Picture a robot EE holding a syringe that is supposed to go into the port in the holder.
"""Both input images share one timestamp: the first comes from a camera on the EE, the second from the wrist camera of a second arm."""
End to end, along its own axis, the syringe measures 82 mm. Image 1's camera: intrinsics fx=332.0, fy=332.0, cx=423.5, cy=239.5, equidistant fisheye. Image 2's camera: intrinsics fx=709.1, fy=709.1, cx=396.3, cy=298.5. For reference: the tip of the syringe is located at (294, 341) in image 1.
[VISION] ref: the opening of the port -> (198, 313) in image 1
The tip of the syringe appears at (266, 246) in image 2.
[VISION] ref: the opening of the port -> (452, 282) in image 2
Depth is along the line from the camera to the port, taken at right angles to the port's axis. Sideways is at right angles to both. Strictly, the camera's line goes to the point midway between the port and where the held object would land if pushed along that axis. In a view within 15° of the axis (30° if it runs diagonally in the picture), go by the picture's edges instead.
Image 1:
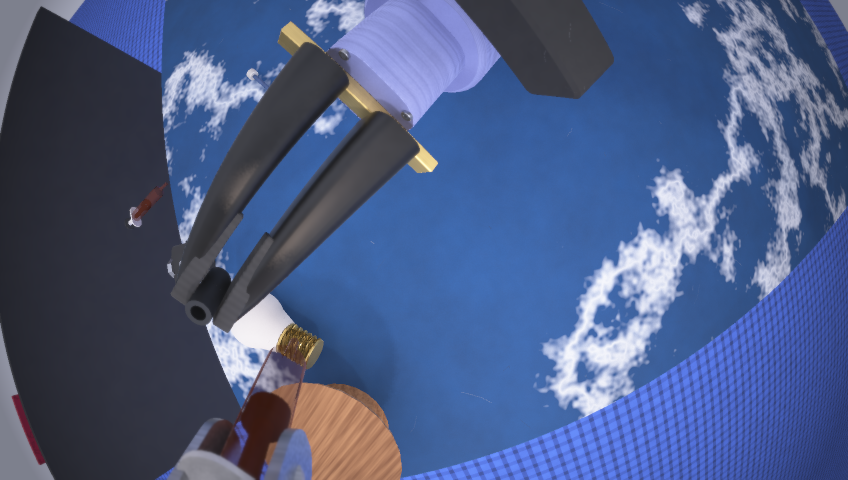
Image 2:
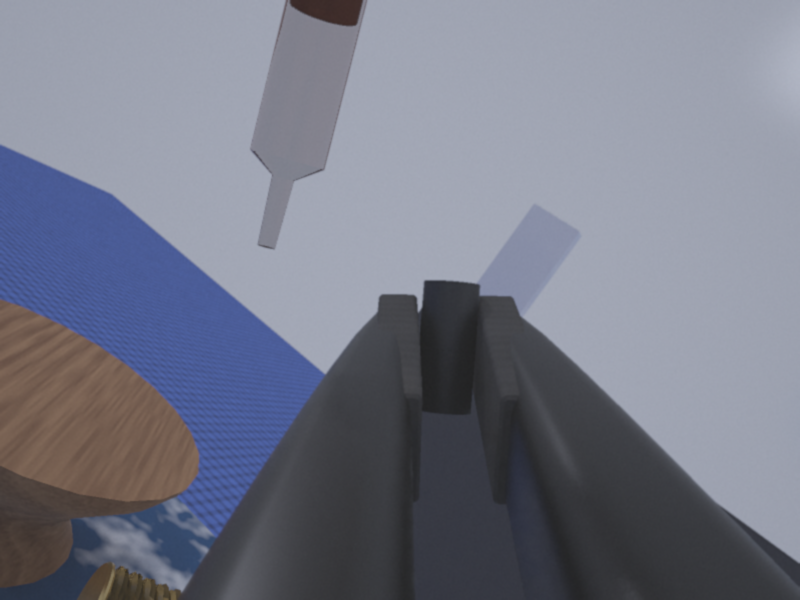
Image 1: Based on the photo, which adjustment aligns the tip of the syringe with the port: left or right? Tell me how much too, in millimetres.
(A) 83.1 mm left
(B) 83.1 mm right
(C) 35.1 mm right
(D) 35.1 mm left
D
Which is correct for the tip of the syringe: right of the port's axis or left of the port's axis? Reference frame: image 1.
right
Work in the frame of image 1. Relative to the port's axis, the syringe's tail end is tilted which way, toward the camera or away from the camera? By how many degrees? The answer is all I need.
12.4° toward
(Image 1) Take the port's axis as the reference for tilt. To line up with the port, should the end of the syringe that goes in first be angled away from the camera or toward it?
toward
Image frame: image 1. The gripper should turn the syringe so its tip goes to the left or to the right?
So the tip goes to the left.
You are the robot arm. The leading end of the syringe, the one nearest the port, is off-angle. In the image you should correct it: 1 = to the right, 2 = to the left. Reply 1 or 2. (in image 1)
2
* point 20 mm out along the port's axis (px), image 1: (176, 351)
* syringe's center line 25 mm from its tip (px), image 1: (279, 381)
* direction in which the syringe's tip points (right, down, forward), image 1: [-0.18, -0.16, 0.97]
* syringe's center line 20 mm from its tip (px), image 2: (295, 127)
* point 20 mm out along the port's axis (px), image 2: (460, 178)
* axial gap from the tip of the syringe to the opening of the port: 2.1 mm
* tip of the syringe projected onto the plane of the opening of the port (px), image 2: (265, 259)
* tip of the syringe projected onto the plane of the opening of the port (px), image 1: (295, 337)
